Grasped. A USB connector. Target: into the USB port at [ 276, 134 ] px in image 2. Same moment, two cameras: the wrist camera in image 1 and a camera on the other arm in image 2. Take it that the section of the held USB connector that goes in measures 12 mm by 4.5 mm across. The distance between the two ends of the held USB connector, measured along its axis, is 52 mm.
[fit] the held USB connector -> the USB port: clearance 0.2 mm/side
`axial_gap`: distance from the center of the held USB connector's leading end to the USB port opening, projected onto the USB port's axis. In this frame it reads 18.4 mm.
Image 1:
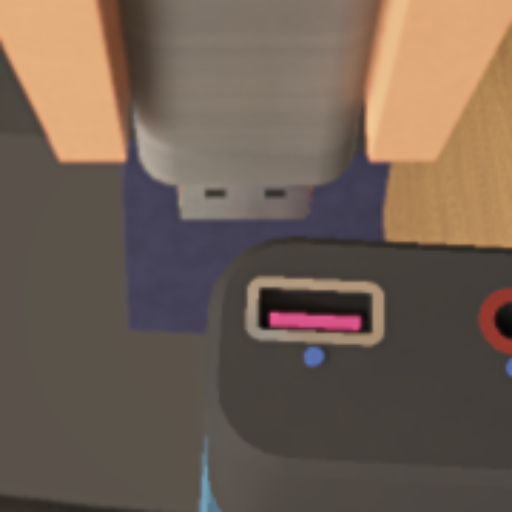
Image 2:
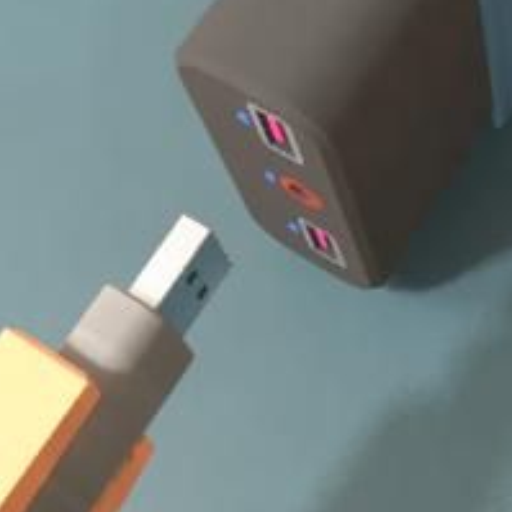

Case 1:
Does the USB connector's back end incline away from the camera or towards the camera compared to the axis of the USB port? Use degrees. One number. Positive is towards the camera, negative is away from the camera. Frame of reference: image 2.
0
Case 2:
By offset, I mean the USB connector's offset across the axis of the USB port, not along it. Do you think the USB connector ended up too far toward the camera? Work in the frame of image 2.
Yes
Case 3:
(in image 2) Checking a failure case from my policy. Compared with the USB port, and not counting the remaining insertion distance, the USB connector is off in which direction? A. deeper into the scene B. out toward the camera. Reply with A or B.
B
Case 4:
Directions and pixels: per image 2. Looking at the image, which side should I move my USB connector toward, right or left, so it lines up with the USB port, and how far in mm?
Left, 0.7 mm
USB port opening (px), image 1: [315, 310]
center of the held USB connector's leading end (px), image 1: [244, 198]
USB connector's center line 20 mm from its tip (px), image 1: [246, 87]
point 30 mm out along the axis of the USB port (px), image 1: [340, 185]
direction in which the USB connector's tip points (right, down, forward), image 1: [0.00, 0.36, 0.93]
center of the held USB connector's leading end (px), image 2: [209, 239]
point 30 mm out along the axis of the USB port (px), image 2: [146, 320]
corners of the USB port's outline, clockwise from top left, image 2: [253, 107], [282, 123], [297, 160], [269, 144]
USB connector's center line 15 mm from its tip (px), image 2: [138, 339]
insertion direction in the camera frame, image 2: [0.53, -0.74, 0.40]
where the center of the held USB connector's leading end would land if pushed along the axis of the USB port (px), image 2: [290, 122]
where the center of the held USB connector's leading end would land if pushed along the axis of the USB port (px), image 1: [241, 272]
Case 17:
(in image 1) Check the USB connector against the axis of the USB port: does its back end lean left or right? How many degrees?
1° left
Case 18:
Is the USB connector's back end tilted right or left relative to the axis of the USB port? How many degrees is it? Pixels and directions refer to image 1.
1° left
